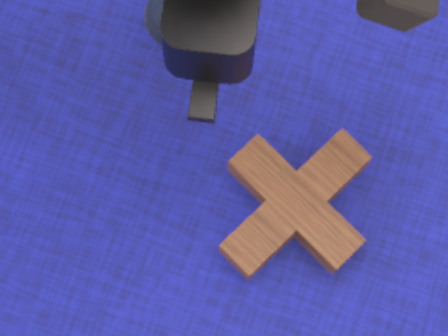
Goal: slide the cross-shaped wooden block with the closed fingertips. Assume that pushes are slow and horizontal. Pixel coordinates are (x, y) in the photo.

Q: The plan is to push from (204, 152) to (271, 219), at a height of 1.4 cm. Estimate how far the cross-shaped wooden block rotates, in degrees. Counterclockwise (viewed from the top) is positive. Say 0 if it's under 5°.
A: 18
